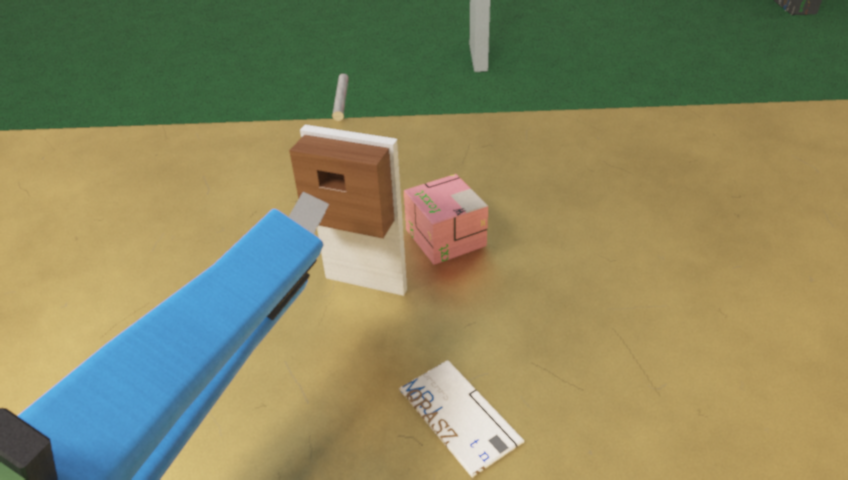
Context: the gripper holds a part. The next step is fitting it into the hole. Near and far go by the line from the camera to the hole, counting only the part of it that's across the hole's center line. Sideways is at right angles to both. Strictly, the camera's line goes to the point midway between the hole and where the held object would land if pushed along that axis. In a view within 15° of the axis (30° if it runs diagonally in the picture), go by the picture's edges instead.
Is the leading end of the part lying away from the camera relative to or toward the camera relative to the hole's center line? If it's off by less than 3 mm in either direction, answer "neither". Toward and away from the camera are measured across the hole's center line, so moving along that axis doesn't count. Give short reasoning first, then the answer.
Tip at [314, 202], hole at [331, 181]
Gap along the axis ≈ 15.7 mm
Pushed straight in, it lands at [332, 179]
Its miss has a component of 1.6 px toward the camera
Scale that way ≈ 1.88 px/mm
Offset = 1.6 / 1.88 = 0.9 mm
Answer: neither

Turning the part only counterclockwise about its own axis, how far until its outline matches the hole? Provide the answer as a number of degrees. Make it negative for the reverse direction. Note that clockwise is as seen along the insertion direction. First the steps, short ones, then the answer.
Across its tip, its midline runs from [302, 197] to [325, 208]
Matched to the hole, that would run from [302, 201] to [325, 204]
So it's rolled about 26° clockwise
Answer: +26

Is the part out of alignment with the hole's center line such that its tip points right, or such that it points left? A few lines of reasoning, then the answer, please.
Tip at [314, 202]
10 mm back along its center line: [304, 220]
If it were straight, that would be at [301, 218]
The difference has a component of 3.4 px right
At about 2.86 px/mm, that's 3.4 / 2.86 = 1.2 mm
Its rear end leans asin(1.2 / 10) = 7° that way, so its tip points left
Answer: Left

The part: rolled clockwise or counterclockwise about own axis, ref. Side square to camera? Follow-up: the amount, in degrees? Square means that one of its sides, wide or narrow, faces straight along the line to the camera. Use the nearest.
4° counterclockwise

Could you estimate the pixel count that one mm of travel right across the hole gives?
2.6

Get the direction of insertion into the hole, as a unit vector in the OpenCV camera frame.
[0.33, -0.61, 0.72]

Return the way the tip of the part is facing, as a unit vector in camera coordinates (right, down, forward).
[0.21, -0.65, 0.73]

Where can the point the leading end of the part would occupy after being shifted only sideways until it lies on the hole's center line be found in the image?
[312, 204]
